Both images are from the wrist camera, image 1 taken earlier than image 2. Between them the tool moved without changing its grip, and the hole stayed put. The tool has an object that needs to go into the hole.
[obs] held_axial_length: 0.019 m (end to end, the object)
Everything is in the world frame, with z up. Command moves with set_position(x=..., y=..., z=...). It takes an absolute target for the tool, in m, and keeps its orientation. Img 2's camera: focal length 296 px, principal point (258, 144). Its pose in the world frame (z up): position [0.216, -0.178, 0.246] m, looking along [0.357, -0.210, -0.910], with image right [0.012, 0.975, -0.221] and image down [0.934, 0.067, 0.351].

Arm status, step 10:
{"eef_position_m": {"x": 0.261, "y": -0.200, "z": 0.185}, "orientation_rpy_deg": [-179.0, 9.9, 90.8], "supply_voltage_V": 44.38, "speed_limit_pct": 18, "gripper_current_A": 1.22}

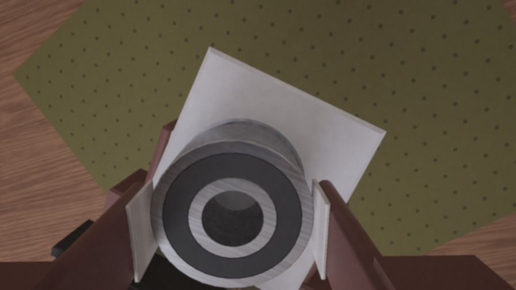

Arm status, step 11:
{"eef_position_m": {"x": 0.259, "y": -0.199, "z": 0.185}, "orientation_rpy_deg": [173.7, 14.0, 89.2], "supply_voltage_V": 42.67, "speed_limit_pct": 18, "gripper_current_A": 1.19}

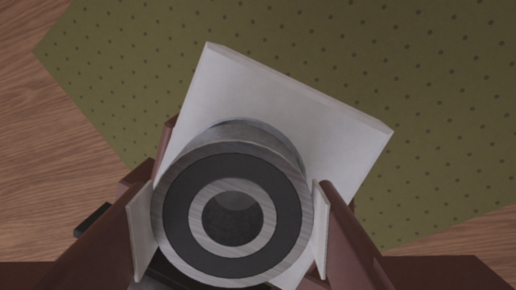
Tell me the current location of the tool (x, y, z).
{"x": 0.259, "y": -0.199, "z": 0.185}
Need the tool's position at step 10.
{"x": 0.261, "y": -0.200, "z": 0.185}
